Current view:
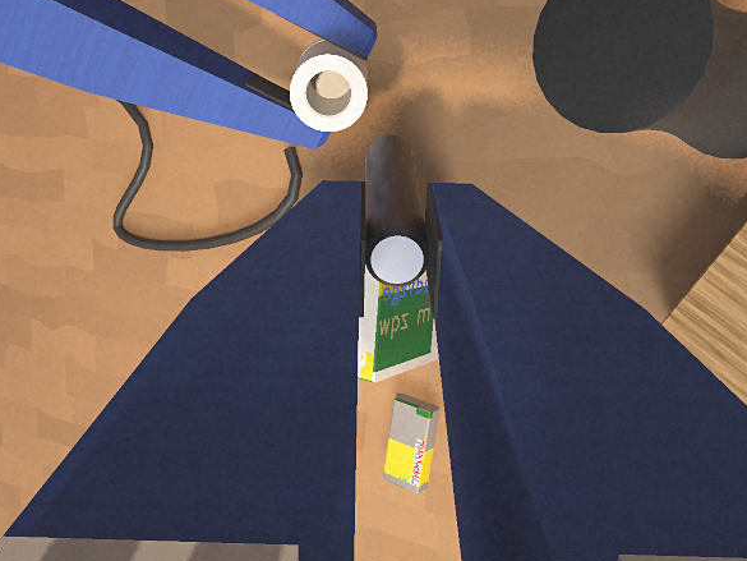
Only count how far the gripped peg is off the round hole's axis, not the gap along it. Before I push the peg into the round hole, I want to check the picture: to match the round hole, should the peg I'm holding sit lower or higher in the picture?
higher
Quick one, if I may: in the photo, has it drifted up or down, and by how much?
Down, 7.7 mm
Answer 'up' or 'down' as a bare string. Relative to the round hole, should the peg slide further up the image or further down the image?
up
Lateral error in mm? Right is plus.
14.0 mm
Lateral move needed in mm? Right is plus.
-14.0 mm
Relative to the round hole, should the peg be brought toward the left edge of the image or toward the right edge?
It should be brought toward the left edge.
